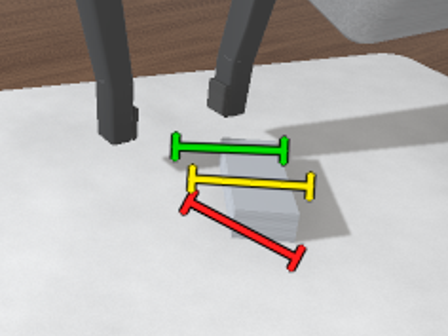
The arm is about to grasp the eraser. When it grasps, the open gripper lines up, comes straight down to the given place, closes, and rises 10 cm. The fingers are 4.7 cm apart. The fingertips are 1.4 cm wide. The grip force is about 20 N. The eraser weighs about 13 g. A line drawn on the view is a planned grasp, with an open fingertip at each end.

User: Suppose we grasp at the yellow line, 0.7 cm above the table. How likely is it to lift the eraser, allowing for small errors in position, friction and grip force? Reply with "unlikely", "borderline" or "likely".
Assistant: likely
